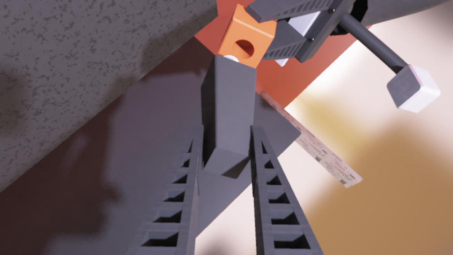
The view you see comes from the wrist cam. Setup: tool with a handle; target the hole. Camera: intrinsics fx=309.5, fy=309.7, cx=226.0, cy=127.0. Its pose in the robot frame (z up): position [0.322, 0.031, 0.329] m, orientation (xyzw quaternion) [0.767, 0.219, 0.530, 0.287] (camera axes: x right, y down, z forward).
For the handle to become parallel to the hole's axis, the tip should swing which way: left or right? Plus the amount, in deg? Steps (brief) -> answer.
Tip at (228, 65)
50 mm back along its center line: (227, 111)
If it were straight, that would be at (212, 116)
The difference has a component of 13.0 px right
At about 1.77 px/mm, that's 13.0 / 1.77 = 7.3 mm
Its rear end leans asin(7.3 / 50) = 8° that way, so its tip points left
Answer: 8 degrees right
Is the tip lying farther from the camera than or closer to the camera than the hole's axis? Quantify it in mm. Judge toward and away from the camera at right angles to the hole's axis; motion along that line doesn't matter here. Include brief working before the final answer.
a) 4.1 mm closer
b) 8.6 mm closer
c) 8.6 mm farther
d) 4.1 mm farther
Tip at (228, 65), hole at (243, 49)
Gap along the axis ≈ 28.9 mm
Pushed straight in, it lands at (235, 42)
Its miss has a component of 4.8 px closer to the camera
Scale that way ≈ 1.16 px/mm
Offset = 4.8 / 1.16 = 4.1 mm
Answer: a
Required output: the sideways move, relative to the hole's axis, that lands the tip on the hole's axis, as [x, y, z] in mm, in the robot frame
[5.3, -0.2, 6.4]
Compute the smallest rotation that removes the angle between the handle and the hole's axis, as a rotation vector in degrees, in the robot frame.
[8, -4, 6]
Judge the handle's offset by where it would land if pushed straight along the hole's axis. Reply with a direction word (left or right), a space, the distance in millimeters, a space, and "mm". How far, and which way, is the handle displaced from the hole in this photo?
left 7.2 mm
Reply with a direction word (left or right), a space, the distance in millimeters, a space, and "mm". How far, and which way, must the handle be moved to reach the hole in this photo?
right 7.2 mm
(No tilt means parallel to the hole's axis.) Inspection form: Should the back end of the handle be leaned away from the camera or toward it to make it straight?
The back end should be leaned 7° away from the camera.
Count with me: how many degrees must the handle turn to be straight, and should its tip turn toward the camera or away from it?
7 degrees, toward the camera.
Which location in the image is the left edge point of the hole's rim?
(232, 46)
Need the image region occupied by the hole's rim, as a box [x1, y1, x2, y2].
[232, 39, 254, 59]
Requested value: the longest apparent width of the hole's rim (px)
23
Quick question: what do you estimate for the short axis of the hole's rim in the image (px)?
19
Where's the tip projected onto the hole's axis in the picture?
(237, 72)
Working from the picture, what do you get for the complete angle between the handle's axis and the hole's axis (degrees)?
11
